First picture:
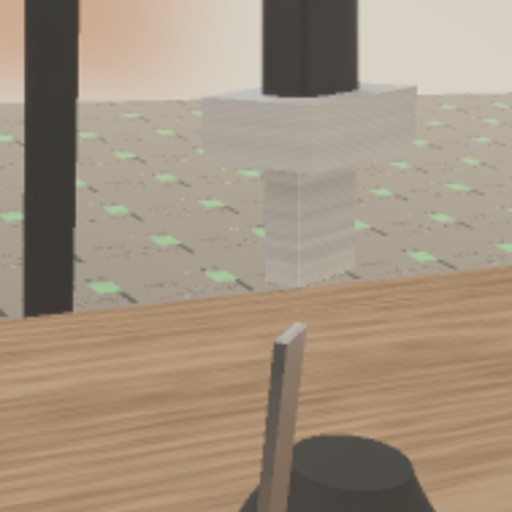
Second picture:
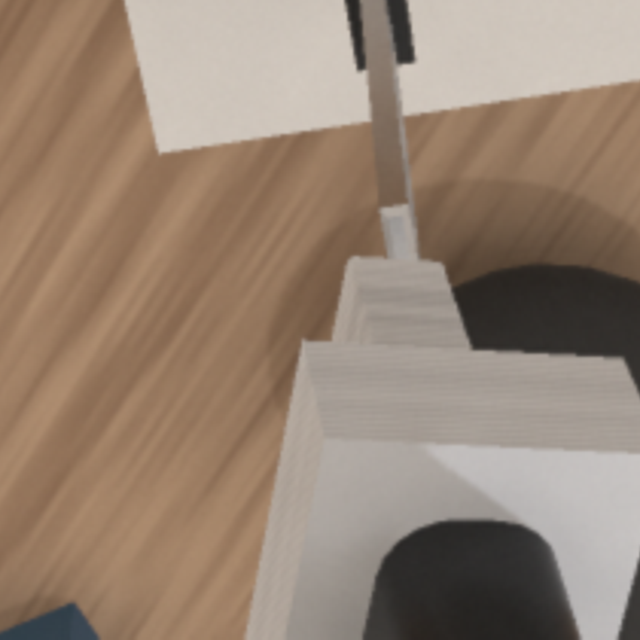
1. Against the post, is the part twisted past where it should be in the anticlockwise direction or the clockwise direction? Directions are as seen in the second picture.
clockwise
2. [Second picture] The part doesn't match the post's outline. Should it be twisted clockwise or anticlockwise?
anticlockwise
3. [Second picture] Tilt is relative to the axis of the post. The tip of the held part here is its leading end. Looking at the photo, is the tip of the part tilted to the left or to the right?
To the left.
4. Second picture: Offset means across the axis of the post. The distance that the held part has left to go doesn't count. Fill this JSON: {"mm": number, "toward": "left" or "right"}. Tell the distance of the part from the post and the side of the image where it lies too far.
{"mm": 3.1, "toward": "left"}
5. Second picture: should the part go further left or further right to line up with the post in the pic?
further right
